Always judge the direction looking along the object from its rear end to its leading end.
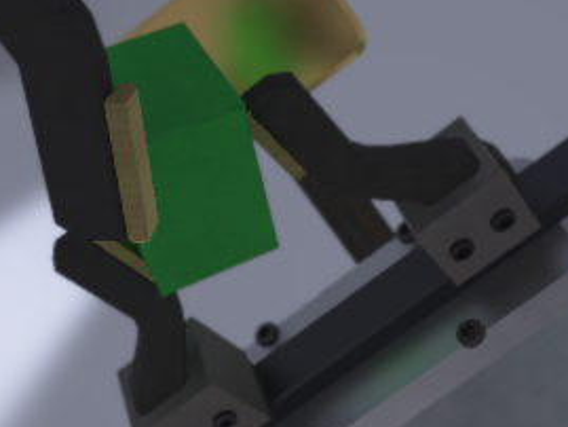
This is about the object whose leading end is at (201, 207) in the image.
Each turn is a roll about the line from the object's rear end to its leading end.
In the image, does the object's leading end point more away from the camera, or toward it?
toward

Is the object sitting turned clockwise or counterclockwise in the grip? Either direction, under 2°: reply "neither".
counterclockwise
